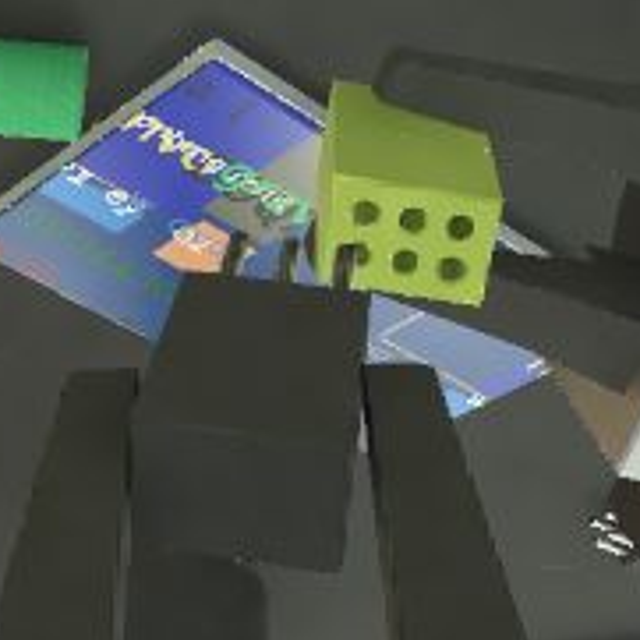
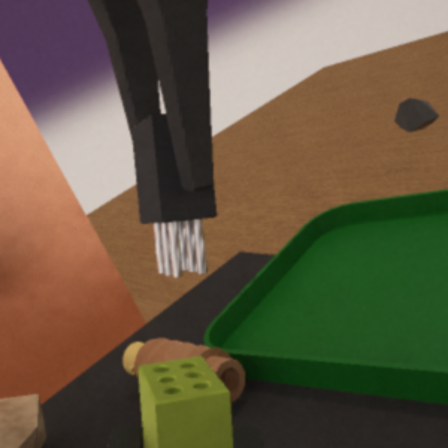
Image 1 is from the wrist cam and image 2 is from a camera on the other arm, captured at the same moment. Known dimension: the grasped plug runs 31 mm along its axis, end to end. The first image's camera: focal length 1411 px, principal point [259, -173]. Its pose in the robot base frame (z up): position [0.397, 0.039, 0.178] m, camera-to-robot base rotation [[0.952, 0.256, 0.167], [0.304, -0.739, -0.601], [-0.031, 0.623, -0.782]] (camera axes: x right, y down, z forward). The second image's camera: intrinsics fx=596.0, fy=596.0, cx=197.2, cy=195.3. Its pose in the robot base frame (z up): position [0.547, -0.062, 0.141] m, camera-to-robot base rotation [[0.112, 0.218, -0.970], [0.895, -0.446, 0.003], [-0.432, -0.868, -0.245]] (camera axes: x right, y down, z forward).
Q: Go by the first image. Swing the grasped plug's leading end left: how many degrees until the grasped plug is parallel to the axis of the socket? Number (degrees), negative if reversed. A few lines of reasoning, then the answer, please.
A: Leading end at [291, 270]
30 mm back along its center line: [237, 487]
If it were straight, that would be at [283, 494]
The difference has a component of 45.2 px left
At about 13.41 px/mm, that's 45.2 / 13.41 = 3.4 mm
Its tail end leans asin(3.4 / 30) = 7° that way, so its leading end points right
Final answer: 7
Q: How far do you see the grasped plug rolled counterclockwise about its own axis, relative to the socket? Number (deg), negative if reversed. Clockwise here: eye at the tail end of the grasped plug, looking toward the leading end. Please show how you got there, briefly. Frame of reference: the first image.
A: Across its leading end, its midline runs from [231, 263] to [351, 278]
Matched to the socket, that would run from [231, 257] to [351, 283]
So it's rolled about 6° counterclockwise
Final answer: 6
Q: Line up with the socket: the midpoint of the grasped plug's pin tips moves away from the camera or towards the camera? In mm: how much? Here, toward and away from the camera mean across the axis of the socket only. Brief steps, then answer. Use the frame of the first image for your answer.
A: The first image: leading end at [291, 270], socket at [408, 242]
The second image: leading end at [182, 272], socket at [180, 376]
Let g be the gap along the axis, d the offset away from the first image's camera, and s the offset to the right in the first image
s ≈ -11.9 mm
In the first image it looks 1.5 mm out along the axis: 0.52 g + 0.85 d + 0.06 s = 1.5
In the second image it looks 20.0 mm out along the axis: 0.93 g - 0.14 d - 0.34 s = 20.0
Solving: g = 16.1 mm, d = -7.2 mm
Final answer: 7.2 mm away
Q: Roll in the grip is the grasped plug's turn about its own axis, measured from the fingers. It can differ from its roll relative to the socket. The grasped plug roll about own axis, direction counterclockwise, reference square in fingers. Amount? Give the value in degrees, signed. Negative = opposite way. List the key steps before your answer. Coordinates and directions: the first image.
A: Across its leading end, its midline runs from [231, 263] to [351, 278]
Square in the fingers, that would run from [231, 266] to [351, 275]
So it's rolled about 3° clockwise
Final answer: -3
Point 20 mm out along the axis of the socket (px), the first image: [422, 358]
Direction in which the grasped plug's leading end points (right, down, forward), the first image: [0.15, -0.24, 0.96]
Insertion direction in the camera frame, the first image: [0.04, -0.25, 0.97]
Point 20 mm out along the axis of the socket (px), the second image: [172, 268]
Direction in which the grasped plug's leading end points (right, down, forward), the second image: [0.10, 0.99, -0.02]
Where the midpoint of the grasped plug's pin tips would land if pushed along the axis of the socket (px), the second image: [187, 349]
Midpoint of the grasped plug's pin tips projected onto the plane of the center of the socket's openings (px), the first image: [294, 186]
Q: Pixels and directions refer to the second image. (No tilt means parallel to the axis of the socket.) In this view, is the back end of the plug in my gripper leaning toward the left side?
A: Yes
